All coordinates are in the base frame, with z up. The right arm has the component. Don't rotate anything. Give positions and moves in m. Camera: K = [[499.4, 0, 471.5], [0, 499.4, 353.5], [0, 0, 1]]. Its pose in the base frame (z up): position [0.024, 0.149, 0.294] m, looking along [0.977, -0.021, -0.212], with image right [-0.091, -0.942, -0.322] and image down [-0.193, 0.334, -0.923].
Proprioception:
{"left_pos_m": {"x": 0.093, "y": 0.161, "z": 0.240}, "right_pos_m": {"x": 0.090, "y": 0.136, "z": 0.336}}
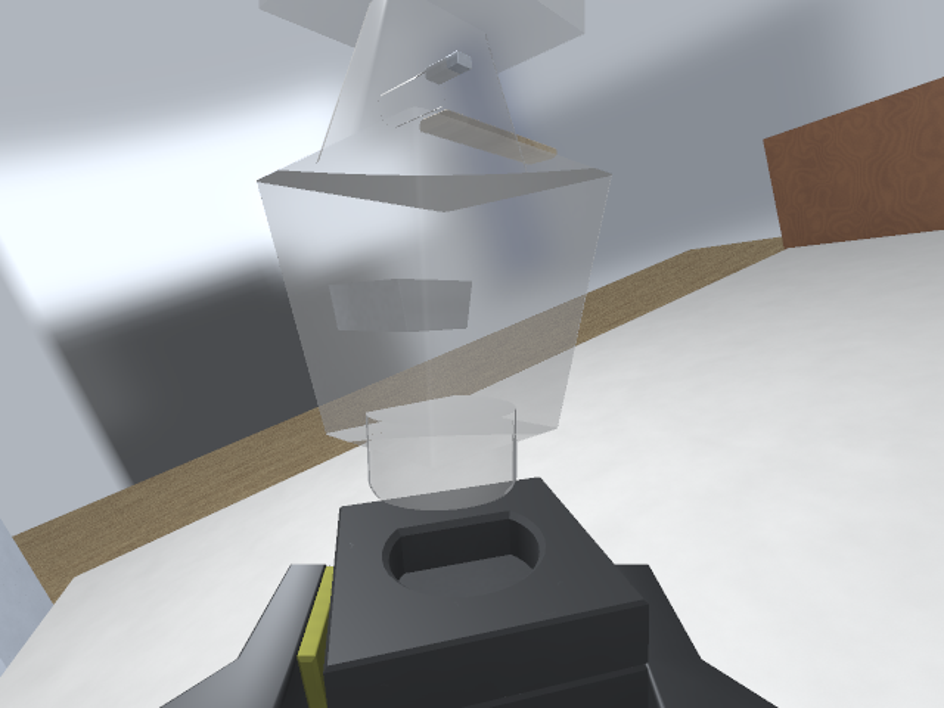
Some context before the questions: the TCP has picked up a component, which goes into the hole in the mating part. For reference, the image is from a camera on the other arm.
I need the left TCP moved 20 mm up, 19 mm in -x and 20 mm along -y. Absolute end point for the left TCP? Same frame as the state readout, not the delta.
{"x": 0.074, "y": 0.141, "z": 0.260}
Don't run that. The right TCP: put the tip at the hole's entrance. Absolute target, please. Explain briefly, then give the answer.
Now at {"x": 0.090, "y": 0.136, "z": 0.336}
Move by {"x": 0.001, "y": 0.001, "z": -0.010}
x: 0.090 + 0.001 = 0.091
y: 0.136 + 0.001 = 0.137
z: 0.336 - 0.010 = 0.326
=> {"x": 0.091, "y": 0.137, "z": 0.326}
